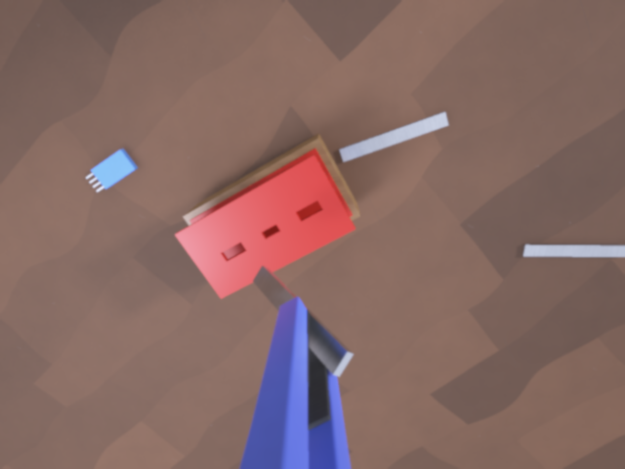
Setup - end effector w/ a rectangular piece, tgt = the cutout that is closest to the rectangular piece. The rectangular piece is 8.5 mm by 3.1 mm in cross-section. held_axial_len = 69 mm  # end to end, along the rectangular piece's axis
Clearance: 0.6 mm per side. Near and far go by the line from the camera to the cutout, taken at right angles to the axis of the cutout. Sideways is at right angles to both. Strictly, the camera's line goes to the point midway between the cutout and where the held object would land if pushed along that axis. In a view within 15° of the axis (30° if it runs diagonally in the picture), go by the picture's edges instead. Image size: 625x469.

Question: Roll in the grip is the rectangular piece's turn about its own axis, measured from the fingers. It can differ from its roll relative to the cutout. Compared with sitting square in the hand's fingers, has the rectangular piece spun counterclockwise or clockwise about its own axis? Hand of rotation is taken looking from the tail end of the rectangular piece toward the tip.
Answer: counterclockwise

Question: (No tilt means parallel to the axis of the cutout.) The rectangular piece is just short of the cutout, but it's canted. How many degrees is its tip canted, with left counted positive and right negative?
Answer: +29°

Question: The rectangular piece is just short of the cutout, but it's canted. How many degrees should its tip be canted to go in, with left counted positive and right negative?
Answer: -29°

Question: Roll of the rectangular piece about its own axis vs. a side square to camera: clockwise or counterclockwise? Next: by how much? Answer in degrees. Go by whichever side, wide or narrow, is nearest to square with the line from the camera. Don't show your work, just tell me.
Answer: counterclockwise, 19 deg

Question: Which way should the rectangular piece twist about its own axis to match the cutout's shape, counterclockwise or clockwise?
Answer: clockwise

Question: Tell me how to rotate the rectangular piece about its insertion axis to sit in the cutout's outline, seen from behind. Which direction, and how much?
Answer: Clockwise, 24 degrees

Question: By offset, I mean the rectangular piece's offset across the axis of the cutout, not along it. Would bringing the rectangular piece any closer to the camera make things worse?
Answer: No

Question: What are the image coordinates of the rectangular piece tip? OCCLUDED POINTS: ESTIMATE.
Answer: [259, 274]

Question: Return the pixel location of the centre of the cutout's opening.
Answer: [270, 231]

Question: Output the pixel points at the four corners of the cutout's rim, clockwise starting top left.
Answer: [261, 232], [276, 224], [280, 231], [265, 239]

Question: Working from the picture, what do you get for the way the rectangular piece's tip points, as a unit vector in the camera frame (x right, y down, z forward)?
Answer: [-0.49, -0.33, 0.81]

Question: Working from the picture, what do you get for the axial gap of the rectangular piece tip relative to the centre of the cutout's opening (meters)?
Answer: 0.040 m

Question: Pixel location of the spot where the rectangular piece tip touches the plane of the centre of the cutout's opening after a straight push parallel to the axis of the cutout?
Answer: [271, 242]
